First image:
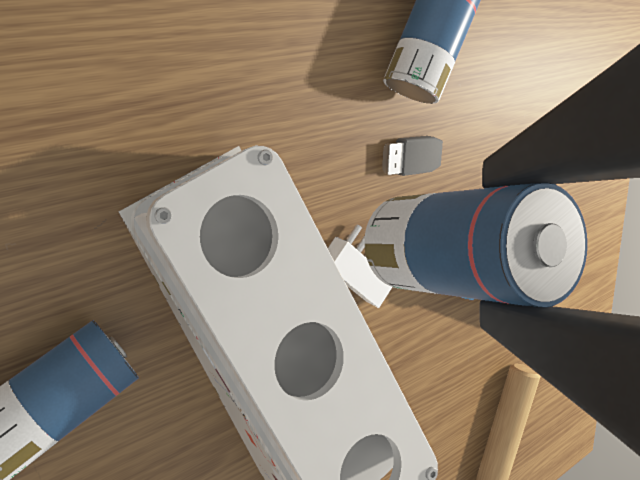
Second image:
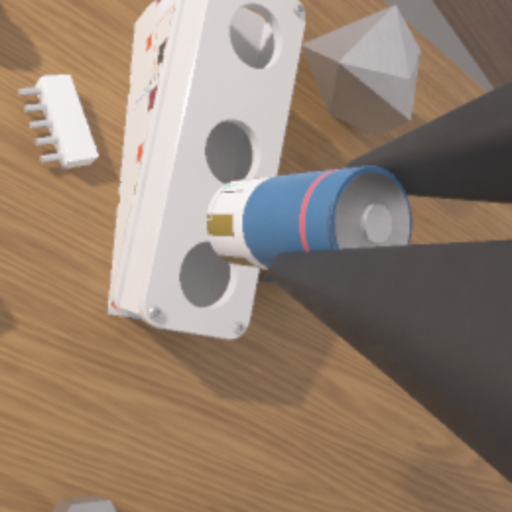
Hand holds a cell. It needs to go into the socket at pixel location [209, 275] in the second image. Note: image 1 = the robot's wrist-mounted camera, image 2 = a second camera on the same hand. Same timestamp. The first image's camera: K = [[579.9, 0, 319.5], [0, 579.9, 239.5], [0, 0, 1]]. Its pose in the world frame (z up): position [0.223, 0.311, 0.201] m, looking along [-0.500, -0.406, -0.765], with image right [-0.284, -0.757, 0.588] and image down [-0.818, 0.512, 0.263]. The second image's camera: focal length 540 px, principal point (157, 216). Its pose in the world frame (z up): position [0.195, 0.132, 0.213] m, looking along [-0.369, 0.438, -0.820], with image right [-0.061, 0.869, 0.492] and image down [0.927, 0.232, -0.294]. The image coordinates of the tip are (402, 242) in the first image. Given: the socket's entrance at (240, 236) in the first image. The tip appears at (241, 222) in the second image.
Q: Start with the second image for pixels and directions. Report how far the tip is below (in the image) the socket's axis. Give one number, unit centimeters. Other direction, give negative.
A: -1.92
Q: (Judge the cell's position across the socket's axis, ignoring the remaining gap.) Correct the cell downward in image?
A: Yes
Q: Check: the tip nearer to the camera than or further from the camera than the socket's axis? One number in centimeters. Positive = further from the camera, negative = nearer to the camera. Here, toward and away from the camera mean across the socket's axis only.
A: -2.24
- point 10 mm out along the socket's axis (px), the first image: (251, 236)
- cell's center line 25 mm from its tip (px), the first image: (463, 243)
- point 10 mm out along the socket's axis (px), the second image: (223, 277)
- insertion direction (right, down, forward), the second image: [-0.45, 0.00, 0.89]
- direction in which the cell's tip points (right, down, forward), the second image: [-0.45, 0.00, 0.89]
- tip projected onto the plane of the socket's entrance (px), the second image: (165, 222)
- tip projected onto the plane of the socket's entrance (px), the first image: (317, 240)
